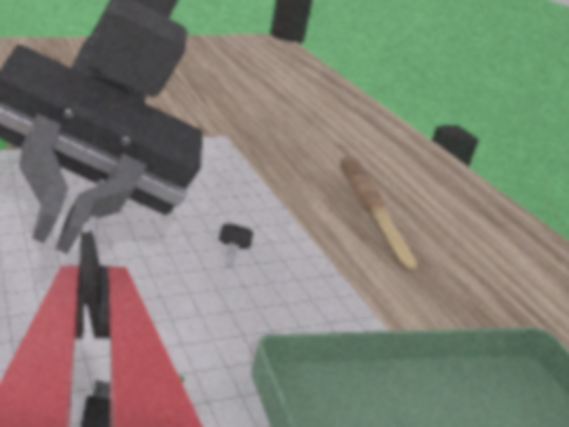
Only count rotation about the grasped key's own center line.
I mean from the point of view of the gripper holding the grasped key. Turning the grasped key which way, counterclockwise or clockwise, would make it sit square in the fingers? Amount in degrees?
Clockwise, 12 deg
